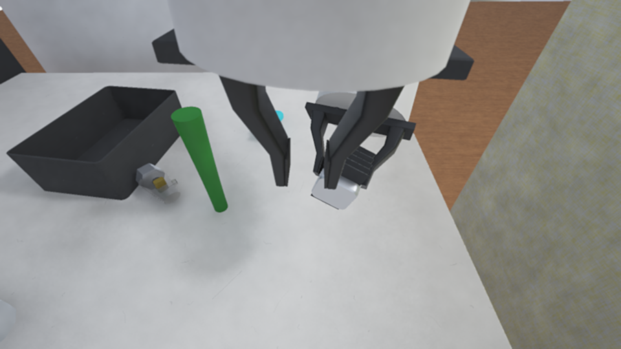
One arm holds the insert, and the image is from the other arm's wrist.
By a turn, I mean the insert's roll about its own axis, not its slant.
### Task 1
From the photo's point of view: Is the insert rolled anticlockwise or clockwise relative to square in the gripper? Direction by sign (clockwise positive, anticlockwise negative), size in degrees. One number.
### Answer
20
